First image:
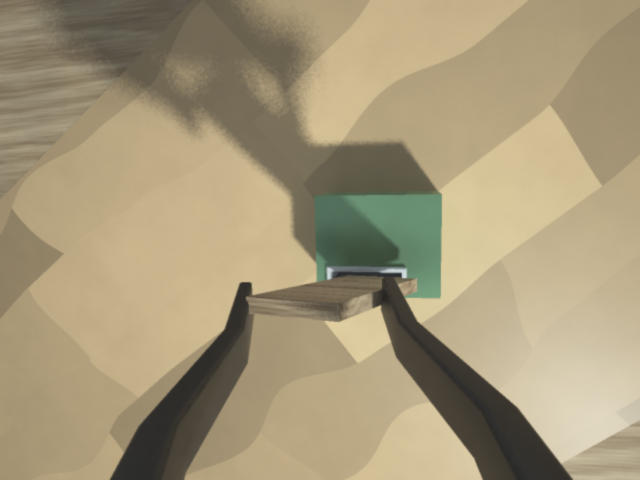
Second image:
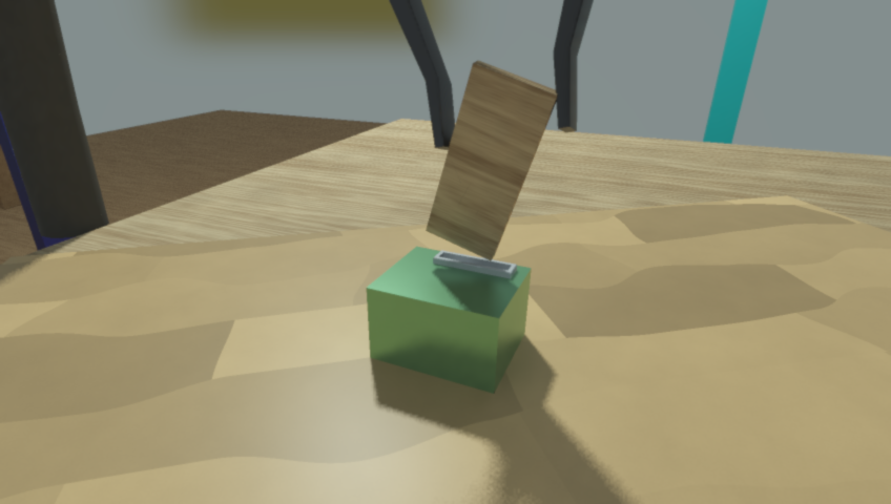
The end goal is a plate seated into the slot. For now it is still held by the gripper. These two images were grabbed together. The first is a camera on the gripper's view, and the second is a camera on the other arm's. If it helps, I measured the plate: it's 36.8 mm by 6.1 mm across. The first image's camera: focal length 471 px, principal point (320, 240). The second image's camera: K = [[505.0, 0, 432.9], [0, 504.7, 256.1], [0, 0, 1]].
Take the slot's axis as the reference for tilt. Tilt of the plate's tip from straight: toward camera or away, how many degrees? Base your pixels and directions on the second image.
Away, 13°
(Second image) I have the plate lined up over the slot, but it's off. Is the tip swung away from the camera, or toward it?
Away from the camera.
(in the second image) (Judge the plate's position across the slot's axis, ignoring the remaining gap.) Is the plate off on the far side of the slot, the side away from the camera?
Yes
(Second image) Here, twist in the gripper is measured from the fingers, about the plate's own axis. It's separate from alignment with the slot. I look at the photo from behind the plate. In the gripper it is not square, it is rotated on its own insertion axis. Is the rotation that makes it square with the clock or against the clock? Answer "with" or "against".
against
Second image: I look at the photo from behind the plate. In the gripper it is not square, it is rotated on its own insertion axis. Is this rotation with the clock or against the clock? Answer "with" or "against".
with
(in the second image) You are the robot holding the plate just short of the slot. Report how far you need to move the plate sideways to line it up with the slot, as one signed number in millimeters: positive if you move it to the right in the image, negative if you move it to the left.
+7.8 mm
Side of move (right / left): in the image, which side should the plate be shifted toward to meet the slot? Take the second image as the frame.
Right
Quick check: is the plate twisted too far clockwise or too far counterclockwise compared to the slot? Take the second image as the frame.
counterclockwise
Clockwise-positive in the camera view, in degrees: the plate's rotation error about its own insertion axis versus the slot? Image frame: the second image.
-2°
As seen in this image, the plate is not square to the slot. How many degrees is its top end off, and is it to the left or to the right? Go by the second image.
14 degrees, to the right
